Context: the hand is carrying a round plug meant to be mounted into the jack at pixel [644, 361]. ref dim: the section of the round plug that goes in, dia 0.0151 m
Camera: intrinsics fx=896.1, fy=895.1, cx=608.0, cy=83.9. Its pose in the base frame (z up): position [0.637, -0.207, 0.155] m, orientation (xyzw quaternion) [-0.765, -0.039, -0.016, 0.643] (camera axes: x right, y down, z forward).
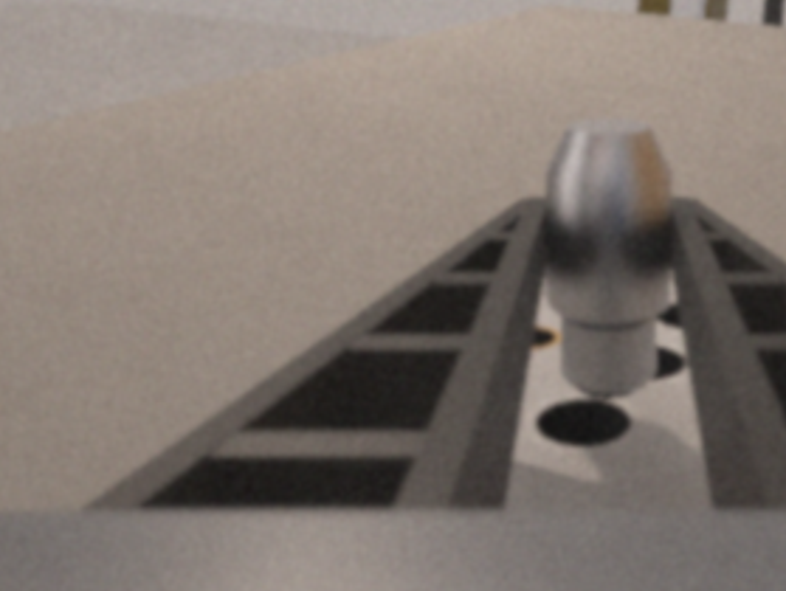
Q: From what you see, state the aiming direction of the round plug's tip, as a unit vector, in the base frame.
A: [0.07, -0.03, -1.00]
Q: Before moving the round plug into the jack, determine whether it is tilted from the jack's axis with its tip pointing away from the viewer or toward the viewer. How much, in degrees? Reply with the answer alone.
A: 0°
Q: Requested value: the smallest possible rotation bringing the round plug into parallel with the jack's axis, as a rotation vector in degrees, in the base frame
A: [0, 0, 0]
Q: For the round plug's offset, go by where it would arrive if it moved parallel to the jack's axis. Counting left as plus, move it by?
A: -6 mm
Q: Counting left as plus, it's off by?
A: 6 mm
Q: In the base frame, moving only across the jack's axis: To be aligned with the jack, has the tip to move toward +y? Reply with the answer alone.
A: Yes
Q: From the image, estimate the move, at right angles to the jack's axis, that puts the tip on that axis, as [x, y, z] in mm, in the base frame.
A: [5.9, 21.0, -0.3]
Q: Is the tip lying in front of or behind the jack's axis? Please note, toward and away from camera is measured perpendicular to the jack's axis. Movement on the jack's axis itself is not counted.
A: In front
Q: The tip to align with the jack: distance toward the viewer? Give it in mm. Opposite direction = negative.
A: -21
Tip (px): (608, 382)
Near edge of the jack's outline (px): (645, 381)
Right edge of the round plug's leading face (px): (641, 383)
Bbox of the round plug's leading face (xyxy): [574, 368, 641, 399]
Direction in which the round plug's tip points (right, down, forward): [0.00, 0.99, 0.14]
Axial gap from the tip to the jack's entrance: 6 mm
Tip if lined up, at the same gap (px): (644, 329)
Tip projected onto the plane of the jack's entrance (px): (608, 419)
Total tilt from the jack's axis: 0°
